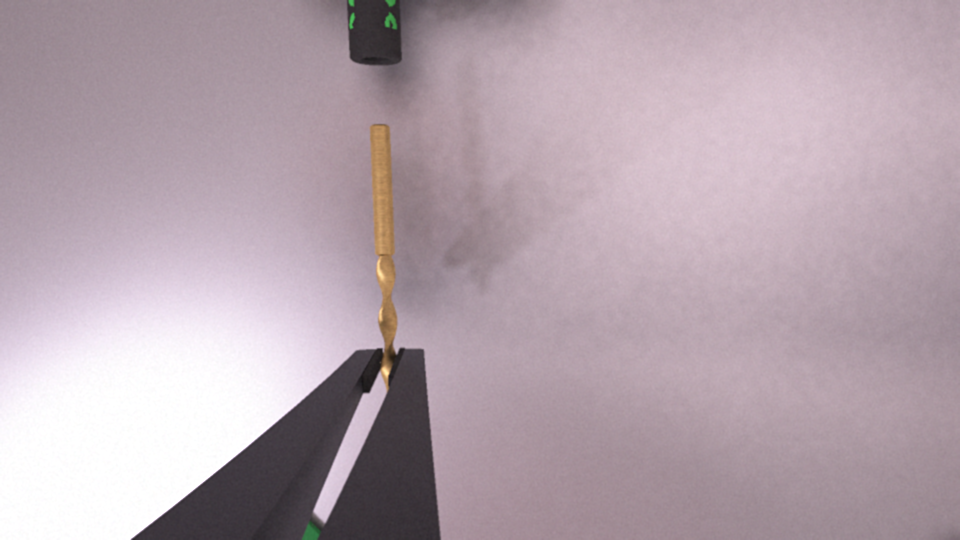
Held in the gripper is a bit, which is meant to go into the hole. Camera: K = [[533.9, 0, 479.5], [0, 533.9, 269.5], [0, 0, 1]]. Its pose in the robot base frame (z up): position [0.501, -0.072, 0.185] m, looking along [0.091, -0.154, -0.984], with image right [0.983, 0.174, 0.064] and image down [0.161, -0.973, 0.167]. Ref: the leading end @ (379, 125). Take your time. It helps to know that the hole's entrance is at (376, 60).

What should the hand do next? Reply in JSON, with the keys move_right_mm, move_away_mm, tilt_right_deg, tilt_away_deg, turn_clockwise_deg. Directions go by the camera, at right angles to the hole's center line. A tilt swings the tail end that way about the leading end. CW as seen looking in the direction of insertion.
{"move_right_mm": -0.2, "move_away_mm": 0.6, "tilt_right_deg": 0, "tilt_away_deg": 4, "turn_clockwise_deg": 0}
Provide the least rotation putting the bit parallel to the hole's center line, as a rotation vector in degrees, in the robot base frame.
[4, 1, 0]
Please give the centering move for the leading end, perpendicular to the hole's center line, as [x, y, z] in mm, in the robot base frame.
[-0.3, -0.1, -0.6]
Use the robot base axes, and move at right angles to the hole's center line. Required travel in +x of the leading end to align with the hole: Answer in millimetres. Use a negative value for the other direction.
-0.3
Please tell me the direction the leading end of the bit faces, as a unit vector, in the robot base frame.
[-0.19, 0.98, -0.07]
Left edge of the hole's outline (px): (362, 60)
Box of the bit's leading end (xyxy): [371, 123, 387, 126]
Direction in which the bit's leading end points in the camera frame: [-0.02, -0.99, -0.10]
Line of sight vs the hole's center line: 78°
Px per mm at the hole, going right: 4.3
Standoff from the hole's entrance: 14.9 mm
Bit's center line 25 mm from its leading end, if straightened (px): (384, 229)
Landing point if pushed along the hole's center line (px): (377, 60)
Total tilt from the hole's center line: 4°
